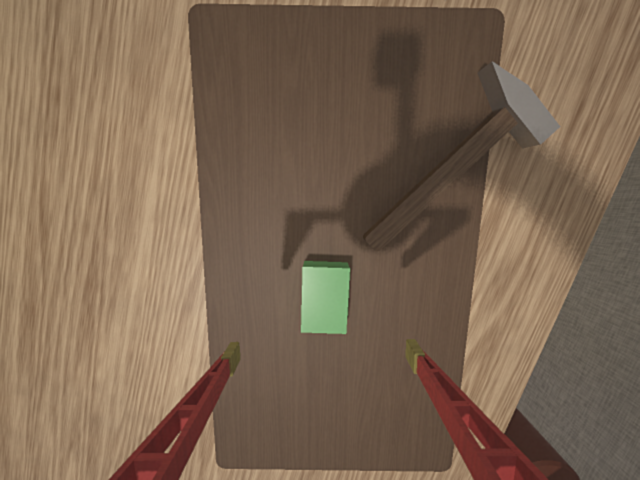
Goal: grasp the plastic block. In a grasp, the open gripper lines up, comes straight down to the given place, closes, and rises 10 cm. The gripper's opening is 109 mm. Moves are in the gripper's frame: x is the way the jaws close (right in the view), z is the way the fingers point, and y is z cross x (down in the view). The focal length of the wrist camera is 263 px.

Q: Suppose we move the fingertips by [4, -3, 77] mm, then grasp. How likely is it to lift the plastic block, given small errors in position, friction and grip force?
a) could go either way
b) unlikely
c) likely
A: a
